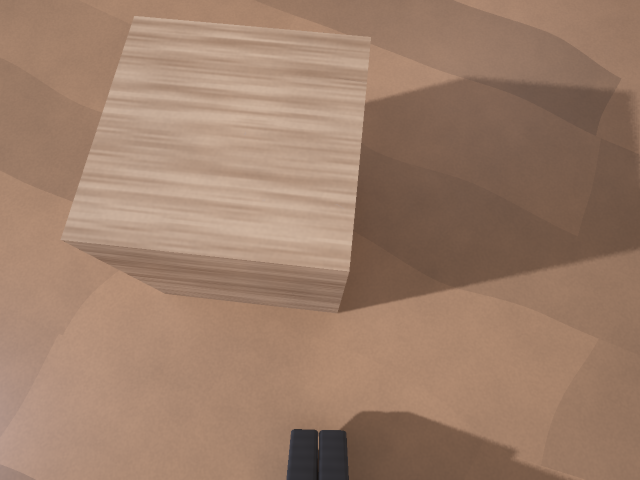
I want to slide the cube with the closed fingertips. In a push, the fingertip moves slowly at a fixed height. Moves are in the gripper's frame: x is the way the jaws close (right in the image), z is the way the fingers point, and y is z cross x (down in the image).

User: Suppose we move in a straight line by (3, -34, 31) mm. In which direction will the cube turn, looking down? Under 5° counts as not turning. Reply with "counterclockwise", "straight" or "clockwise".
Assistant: counterclockwise
